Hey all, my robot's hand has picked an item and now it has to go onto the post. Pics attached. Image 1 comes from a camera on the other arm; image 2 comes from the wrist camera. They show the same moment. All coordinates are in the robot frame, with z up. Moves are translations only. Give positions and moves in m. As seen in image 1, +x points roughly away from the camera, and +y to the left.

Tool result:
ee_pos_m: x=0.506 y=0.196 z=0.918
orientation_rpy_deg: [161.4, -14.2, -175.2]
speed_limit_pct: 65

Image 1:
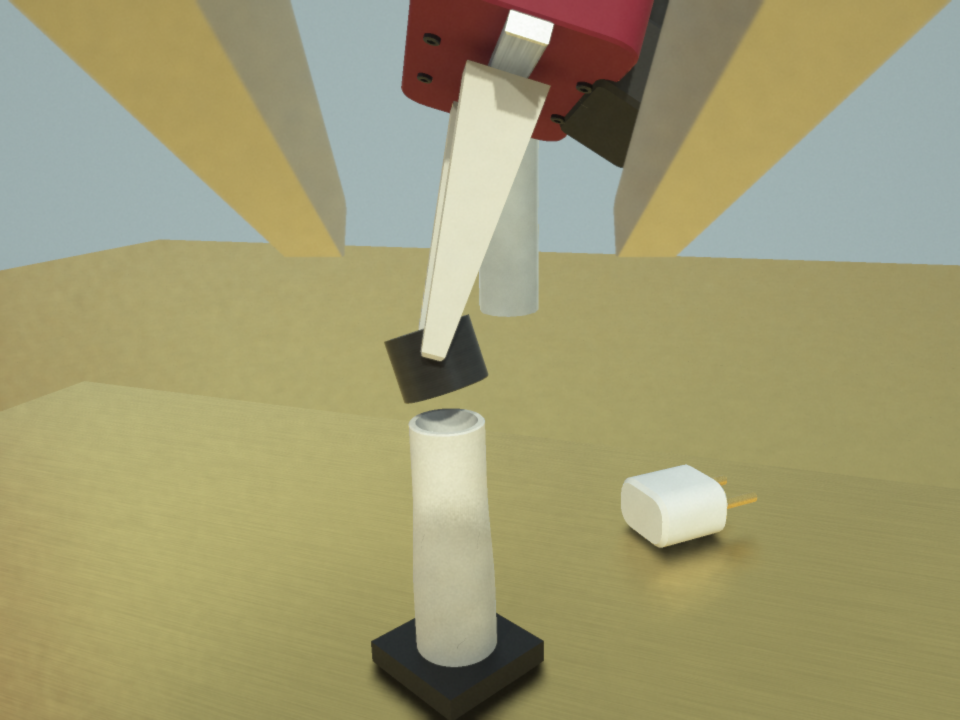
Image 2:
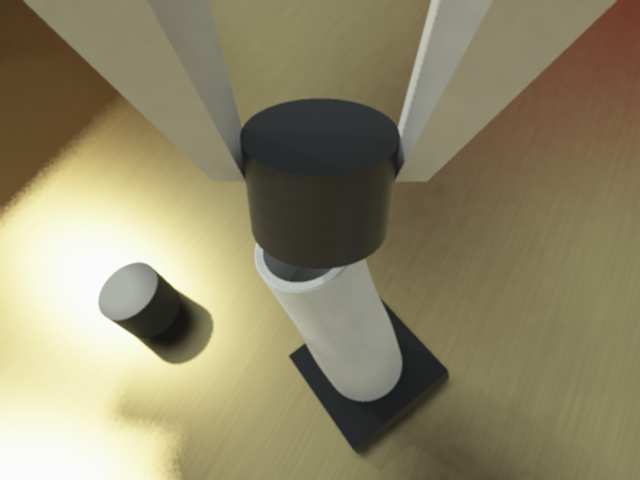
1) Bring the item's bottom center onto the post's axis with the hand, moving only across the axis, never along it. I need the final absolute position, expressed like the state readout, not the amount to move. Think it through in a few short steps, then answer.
Now at x=0.506 y=0.196 z=0.918
Move by x=-0.006 y=0.000 z=0.000
x: 0.506 - 0.006 = 0.500
y: 0.196 + 0.000 = 0.196
z: 0.918 + 0.000 = 0.918
So: x=0.500 y=0.196 z=0.918
